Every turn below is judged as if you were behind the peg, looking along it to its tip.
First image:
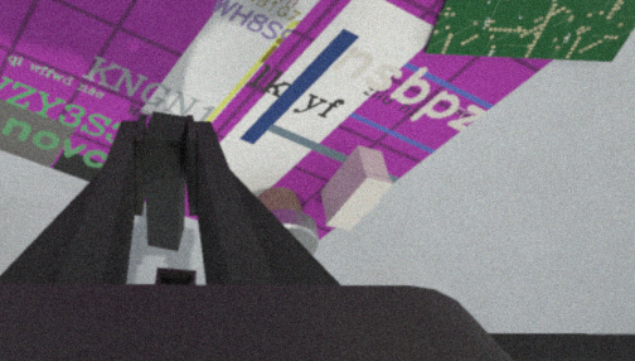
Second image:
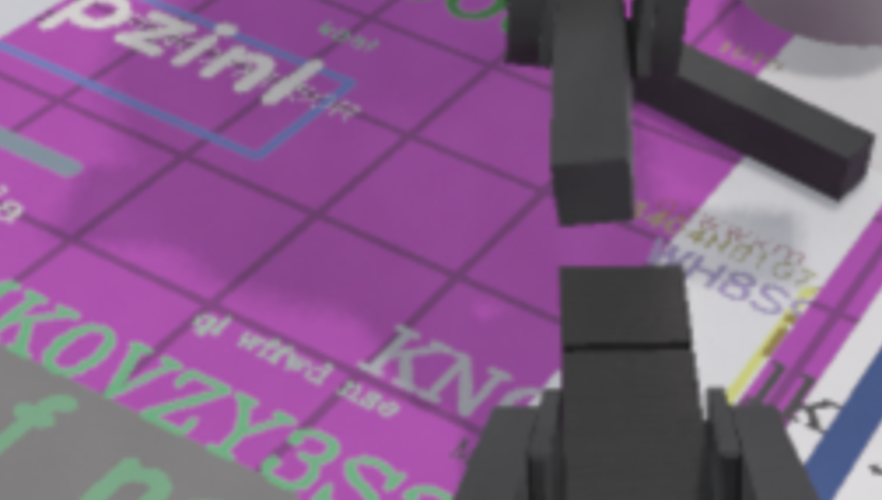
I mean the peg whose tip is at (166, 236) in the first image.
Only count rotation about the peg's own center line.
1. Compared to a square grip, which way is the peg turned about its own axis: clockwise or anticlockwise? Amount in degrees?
clockwise, 13°
